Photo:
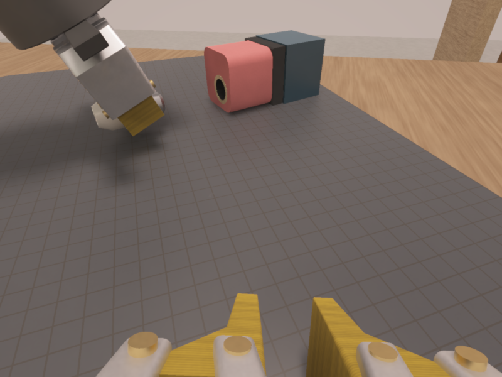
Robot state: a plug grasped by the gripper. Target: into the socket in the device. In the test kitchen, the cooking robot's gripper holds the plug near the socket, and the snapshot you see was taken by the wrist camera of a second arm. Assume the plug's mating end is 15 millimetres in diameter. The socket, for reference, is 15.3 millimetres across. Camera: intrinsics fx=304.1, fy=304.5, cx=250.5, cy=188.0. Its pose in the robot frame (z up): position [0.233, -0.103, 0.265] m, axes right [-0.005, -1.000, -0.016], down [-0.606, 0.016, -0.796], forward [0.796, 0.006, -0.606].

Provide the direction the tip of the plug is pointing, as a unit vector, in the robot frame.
[0.51, -0.86, 0.00]
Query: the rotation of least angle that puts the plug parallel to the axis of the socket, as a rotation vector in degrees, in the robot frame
[0, 0, 0]
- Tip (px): (162, 102)
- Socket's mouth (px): (220, 89)
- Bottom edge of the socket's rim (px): (223, 100)
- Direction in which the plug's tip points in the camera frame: [0.86, -0.33, 0.40]
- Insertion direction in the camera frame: [0.85, -0.33, 0.41]
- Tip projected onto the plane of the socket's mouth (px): (220, 89)
